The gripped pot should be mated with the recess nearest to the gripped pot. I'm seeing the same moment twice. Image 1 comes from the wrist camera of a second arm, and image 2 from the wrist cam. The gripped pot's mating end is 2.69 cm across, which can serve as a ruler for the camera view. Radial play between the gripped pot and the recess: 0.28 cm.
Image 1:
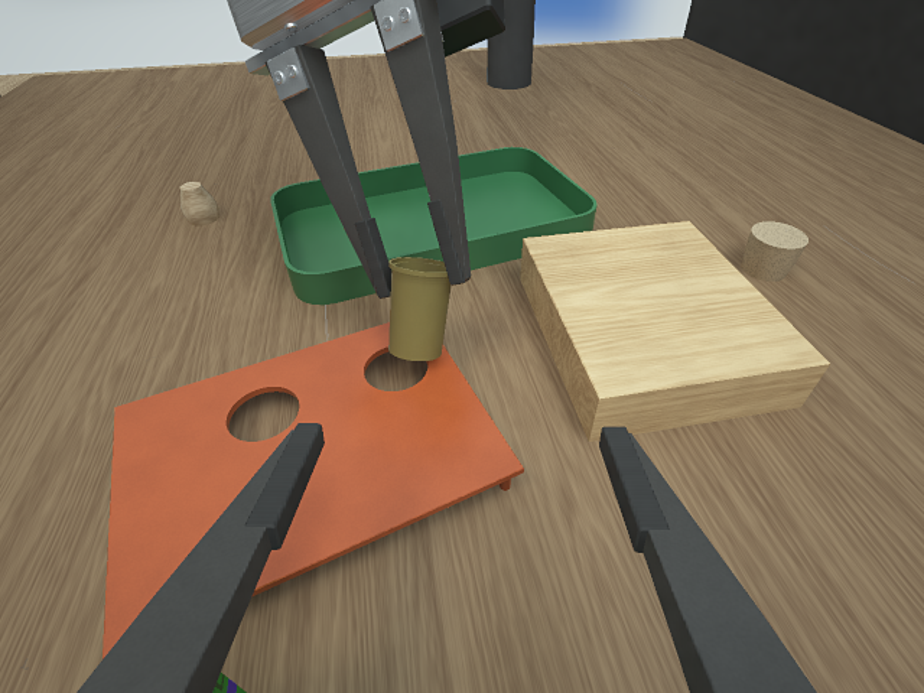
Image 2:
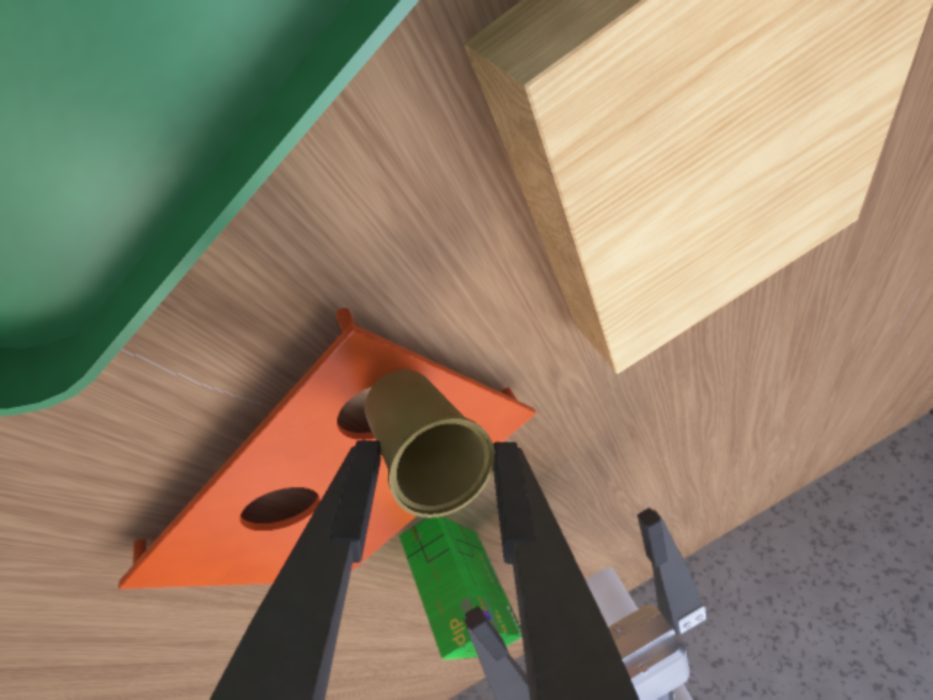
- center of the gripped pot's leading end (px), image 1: [415, 350]
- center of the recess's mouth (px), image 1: [395, 367]
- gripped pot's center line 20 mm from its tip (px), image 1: [418, 313]
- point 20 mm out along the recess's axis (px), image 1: [391, 338]
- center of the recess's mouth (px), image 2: [379, 412]
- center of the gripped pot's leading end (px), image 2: [401, 403]
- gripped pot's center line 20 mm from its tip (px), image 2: [417, 429]
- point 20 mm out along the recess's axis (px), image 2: [395, 455]
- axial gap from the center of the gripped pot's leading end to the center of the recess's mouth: 5.6 mm
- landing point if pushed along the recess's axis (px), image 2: [396, 392]
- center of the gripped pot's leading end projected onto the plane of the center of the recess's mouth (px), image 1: [416, 358]

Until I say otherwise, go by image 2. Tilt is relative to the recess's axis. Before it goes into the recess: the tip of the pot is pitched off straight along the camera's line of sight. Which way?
Away from the lens

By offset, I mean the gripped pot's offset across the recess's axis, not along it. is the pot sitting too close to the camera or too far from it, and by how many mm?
too close to the camera, 7.6 mm

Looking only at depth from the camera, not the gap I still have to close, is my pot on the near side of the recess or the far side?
It's on the near side.
